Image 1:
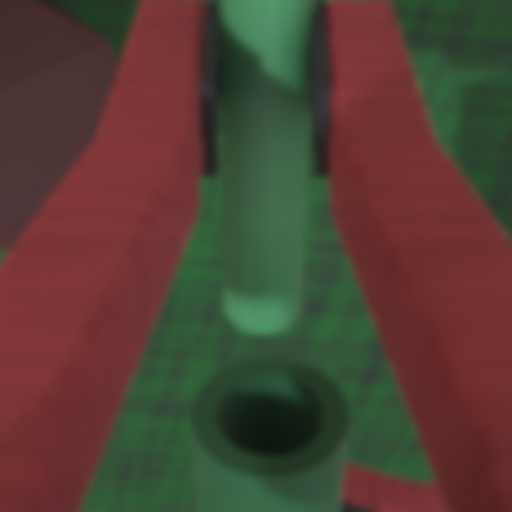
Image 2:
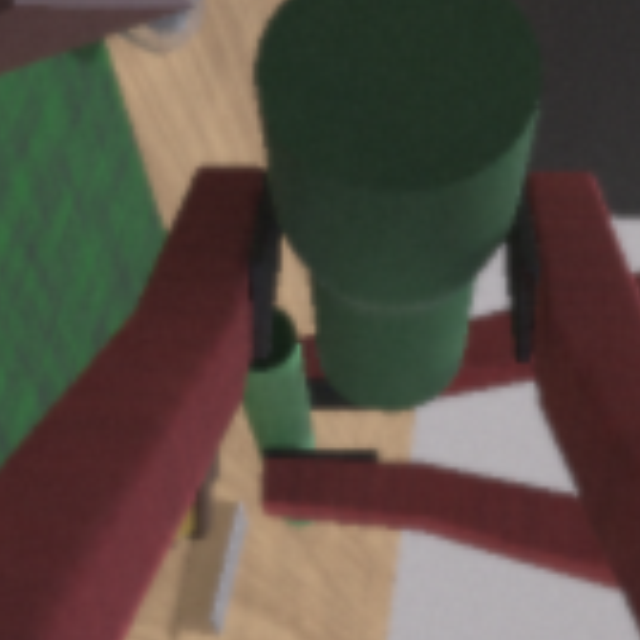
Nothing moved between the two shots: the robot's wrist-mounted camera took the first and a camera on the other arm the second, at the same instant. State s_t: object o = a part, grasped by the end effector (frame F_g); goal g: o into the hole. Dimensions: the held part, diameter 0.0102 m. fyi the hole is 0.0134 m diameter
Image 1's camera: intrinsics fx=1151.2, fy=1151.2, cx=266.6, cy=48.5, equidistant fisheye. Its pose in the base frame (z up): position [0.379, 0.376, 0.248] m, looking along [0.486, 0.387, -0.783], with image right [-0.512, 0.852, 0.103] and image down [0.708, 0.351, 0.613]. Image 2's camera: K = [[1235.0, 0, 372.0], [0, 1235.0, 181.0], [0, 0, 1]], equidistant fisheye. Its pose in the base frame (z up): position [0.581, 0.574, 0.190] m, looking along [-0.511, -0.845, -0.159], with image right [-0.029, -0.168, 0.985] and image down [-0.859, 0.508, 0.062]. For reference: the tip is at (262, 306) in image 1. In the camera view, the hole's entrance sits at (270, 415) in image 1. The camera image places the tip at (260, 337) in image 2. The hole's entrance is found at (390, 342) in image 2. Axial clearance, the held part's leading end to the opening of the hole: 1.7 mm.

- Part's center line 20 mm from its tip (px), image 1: (264, 192)
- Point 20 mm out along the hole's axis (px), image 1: (272, 301)
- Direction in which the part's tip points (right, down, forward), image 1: [-0.01, 0.85, 0.53]
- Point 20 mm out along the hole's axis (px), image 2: (388, 391)
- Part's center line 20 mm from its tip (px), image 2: (272, 386)
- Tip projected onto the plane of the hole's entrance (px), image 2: (259, 332)
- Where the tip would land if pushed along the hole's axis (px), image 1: (262, 315)

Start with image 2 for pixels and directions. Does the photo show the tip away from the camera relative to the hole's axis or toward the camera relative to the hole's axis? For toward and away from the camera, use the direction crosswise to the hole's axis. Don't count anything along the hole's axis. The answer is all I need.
Away

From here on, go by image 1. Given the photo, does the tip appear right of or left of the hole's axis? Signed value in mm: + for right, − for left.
-1
